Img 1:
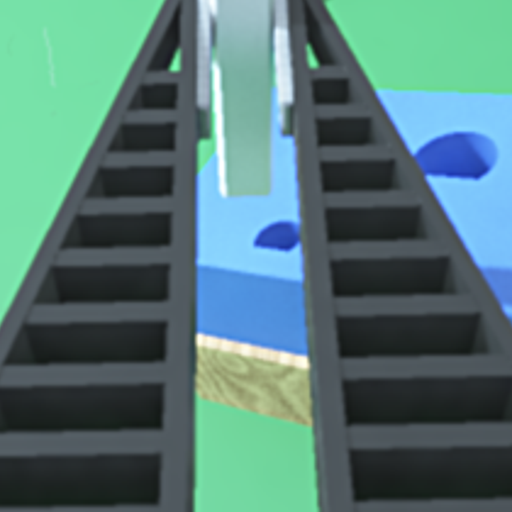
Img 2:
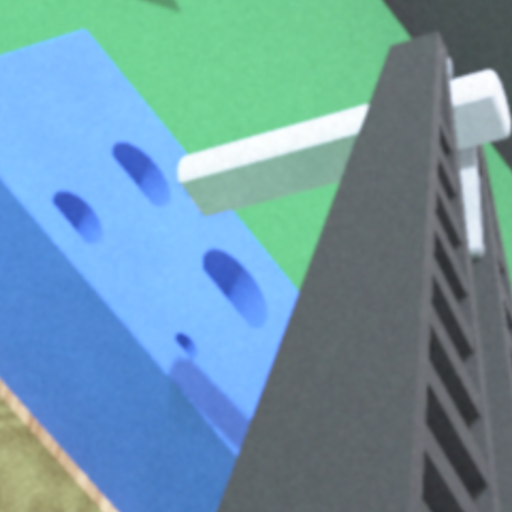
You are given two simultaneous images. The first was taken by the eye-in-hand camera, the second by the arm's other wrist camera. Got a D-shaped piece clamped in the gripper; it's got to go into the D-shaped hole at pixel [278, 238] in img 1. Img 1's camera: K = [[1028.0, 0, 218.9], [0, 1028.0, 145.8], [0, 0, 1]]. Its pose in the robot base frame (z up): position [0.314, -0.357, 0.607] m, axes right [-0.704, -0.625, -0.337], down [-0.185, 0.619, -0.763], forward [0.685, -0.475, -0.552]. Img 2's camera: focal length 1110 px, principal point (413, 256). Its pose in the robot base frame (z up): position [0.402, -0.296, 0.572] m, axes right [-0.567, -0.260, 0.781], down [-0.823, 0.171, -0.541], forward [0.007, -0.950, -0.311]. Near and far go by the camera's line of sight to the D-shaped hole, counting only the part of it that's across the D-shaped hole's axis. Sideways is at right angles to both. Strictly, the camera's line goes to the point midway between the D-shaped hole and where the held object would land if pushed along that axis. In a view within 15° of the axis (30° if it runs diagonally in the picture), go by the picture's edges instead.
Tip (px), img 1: (247, 188)
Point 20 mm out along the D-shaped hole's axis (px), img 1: (244, 159)
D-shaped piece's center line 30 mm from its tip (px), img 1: (243, 55)
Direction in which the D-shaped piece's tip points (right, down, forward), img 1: [0.04, 0.68, 0.73]
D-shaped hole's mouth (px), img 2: (78, 217)
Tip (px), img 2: (191, 188)
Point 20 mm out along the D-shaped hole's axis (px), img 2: (170, 142)
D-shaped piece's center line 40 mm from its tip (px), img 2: (462, 113)
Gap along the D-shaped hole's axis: 23 mm
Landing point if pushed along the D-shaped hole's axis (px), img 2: (81, 274)
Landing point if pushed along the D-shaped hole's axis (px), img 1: (287, 280)

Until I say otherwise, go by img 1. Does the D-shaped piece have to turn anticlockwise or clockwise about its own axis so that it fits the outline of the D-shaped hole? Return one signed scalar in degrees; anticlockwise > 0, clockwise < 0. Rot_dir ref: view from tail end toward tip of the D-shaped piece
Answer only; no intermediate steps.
-29

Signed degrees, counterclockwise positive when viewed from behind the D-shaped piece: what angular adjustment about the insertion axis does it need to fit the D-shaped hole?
-29

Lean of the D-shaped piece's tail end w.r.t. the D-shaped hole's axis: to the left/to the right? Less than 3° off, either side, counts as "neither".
Right

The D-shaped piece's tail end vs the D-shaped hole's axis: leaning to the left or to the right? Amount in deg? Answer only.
Right, 14°

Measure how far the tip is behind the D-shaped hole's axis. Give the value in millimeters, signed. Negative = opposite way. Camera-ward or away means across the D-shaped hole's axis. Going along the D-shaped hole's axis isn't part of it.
-12

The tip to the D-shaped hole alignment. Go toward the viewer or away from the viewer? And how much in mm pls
Away, 12 mm

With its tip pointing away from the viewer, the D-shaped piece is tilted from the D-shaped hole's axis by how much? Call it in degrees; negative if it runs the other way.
+15
